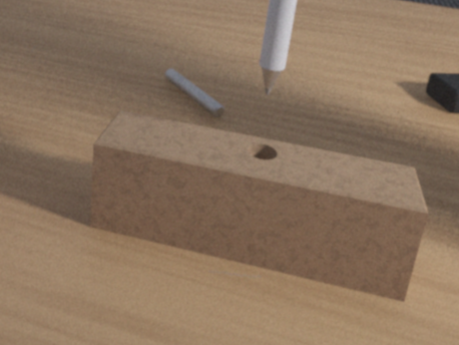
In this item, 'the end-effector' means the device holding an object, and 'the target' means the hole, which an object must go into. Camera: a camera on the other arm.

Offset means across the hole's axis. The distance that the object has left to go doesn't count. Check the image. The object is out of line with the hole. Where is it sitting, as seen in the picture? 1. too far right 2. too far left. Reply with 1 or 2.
2

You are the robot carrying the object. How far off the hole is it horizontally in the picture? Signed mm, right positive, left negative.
-1 mm

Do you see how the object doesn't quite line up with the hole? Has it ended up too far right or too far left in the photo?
It's ended up too far left.

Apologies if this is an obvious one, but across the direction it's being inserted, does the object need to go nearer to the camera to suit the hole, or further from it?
nearer

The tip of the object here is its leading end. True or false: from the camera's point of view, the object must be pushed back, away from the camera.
False

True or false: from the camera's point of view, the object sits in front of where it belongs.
False
